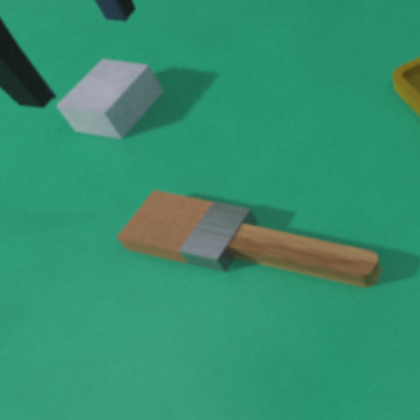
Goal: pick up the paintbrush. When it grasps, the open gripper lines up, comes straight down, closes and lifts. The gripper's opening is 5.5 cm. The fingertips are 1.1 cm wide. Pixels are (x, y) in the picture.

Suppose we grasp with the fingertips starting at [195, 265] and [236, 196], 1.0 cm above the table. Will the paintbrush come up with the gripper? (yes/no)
yes
